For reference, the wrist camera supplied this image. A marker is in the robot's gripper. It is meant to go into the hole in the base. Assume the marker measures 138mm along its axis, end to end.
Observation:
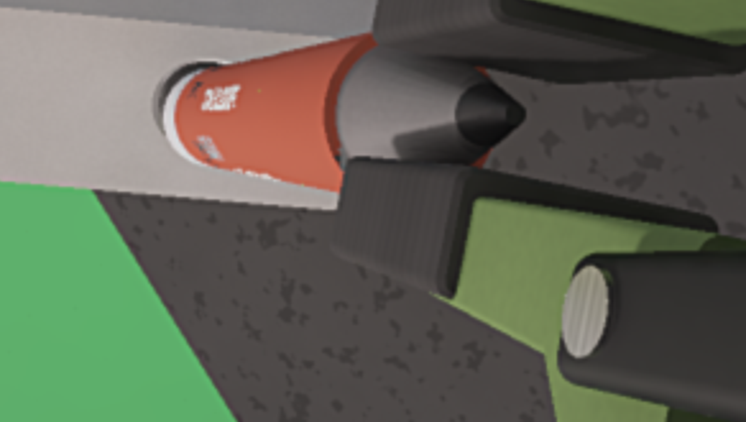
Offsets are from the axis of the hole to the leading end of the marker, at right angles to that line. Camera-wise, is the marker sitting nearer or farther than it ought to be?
nearer
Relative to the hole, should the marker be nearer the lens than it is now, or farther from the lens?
Farther
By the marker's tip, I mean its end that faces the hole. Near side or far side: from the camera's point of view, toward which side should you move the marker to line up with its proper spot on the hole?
Far side
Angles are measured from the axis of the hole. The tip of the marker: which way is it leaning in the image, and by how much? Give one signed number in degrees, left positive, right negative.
10°
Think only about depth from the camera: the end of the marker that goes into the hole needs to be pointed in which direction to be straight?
Toward the camera
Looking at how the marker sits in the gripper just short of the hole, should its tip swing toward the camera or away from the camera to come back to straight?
Its tip should swing 31° toward the camera.
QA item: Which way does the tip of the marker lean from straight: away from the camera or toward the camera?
The tip leans 31° away from the camera.
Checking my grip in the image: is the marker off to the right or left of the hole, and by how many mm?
Right, 0.7 mm
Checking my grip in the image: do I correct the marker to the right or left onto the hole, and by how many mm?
Left, 0.7 mm
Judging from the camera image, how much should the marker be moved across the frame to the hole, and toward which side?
0.7 mm toward the left
